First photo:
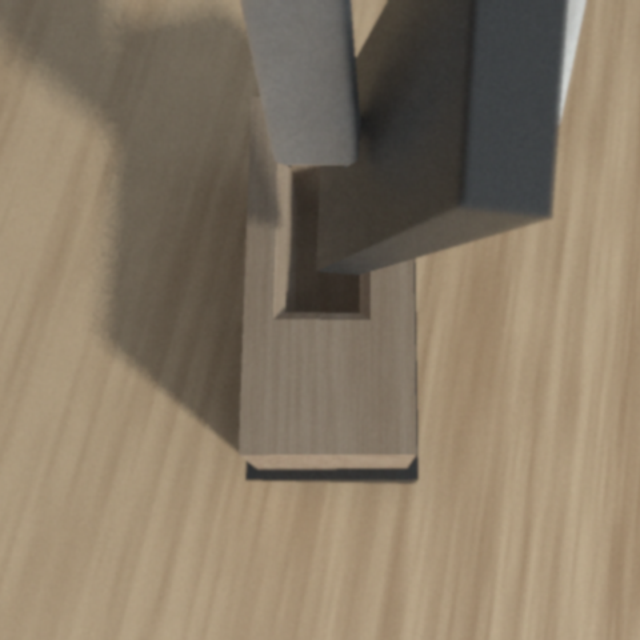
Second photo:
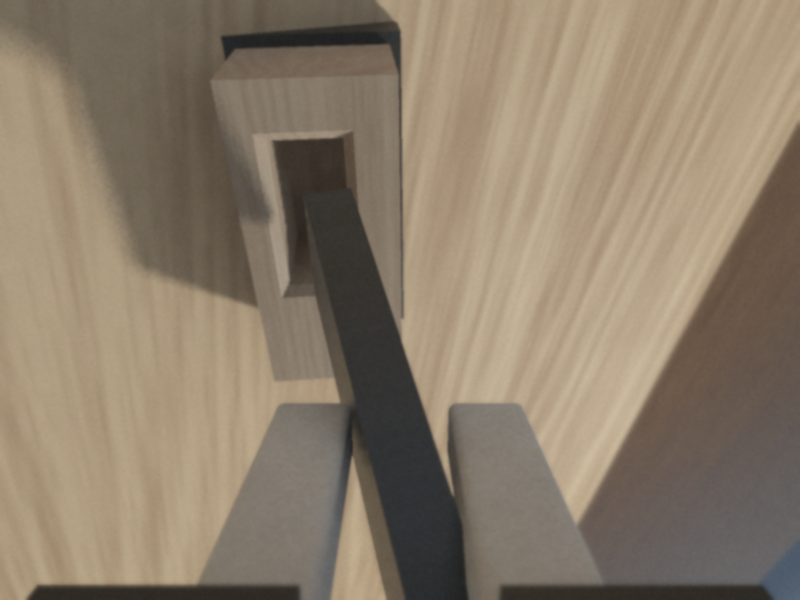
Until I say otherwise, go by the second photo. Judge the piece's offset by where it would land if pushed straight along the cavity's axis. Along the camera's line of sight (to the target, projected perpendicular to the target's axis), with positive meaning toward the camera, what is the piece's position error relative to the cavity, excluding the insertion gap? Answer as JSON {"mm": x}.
{"mm": 1.6}
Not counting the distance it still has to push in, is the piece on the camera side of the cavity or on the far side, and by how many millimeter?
On the camera side, 1.6 mm.
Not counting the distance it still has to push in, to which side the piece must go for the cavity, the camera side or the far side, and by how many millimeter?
To the far side, 1.6 mm.
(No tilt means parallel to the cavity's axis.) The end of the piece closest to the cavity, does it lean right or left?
It leans left.
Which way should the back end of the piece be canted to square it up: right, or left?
It should be canted left.
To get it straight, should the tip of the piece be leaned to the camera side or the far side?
Lean it 15.4° to the far side.
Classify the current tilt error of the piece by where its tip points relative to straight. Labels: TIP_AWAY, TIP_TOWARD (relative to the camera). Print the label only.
TIP_TOWARD
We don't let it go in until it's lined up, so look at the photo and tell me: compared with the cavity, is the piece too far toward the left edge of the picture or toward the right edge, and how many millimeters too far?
Toward the right edge, 3.6 mm
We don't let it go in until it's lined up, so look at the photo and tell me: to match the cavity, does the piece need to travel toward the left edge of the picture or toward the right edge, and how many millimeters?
Toward the left edge, 3.6 mm
